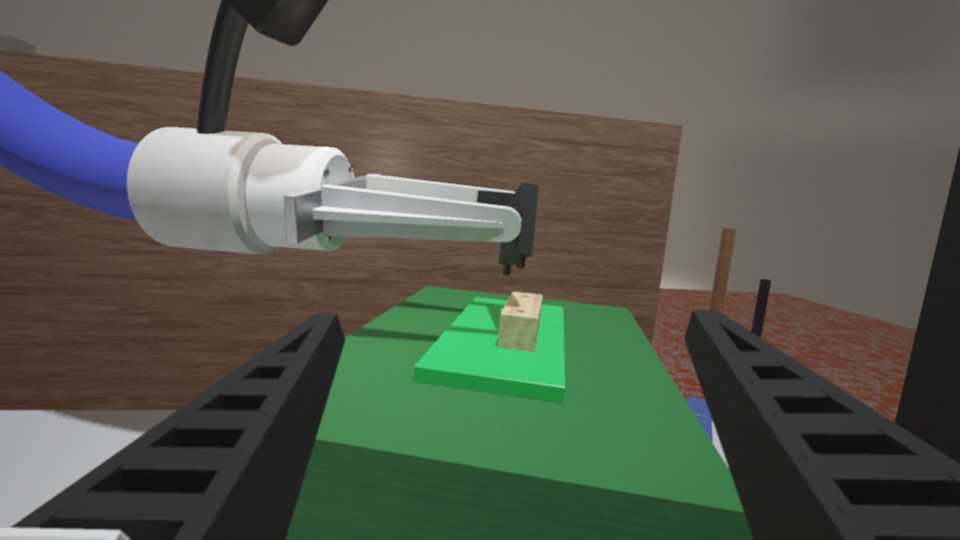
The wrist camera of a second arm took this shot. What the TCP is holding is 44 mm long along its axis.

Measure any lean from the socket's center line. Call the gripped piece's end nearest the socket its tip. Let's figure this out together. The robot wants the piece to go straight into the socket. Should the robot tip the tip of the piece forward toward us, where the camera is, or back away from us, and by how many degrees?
Back away from us, 16.0 degrees.
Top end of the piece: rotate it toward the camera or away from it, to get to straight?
Toward
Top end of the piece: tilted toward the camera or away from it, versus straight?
Away
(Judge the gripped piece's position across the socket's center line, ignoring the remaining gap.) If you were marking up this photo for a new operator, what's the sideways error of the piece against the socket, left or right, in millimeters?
Left, 8 mm
